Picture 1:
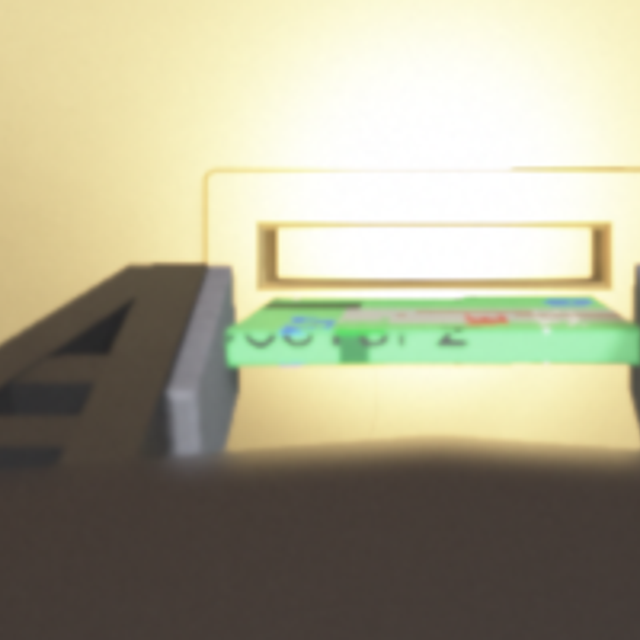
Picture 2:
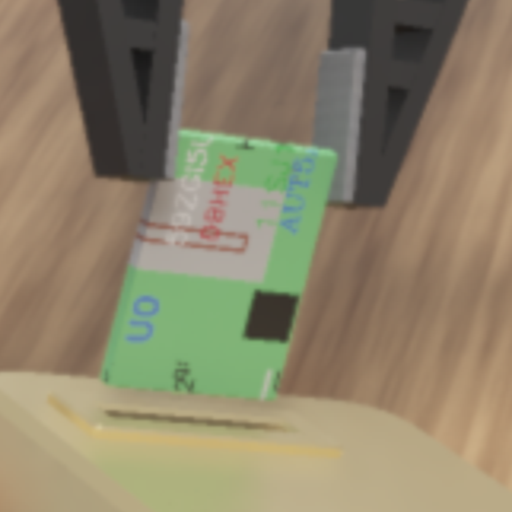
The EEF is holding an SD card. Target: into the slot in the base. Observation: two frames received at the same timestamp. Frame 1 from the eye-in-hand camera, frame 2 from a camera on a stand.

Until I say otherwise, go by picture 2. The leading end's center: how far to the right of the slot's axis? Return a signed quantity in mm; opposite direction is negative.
-2
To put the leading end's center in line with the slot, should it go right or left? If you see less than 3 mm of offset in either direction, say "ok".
ok
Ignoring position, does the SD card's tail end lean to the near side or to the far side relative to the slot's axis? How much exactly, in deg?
1° to the far side
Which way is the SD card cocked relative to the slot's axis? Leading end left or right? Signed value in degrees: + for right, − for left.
1
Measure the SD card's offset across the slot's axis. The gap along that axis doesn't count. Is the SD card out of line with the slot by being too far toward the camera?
No
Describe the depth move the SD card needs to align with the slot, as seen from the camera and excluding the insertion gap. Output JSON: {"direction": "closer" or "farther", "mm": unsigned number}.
{"direction": "closer", "mm": 3}
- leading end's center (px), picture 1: (433, 309)
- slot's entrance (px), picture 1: (434, 256)
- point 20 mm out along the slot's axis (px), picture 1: (434, 263)
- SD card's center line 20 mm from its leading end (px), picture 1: (433, 330)
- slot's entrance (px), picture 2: (198, 417)
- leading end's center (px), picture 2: (188, 391)
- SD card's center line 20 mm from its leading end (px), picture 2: (228, 235)
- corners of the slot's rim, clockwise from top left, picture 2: (97, 404), (280, 419), (296, 431), (112, 415)
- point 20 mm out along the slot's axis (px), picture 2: (240, 261)
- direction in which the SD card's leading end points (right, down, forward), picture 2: [-0.25, 0.97, 0.05]
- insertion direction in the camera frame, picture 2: [-0.26, 0.96, 0.07]
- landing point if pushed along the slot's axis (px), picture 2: (183, 406)
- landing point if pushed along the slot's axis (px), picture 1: (433, 307)
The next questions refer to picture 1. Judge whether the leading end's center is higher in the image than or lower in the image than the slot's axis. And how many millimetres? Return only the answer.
4 mm lower
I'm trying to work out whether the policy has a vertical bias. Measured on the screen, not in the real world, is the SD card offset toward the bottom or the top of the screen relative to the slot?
Bottom
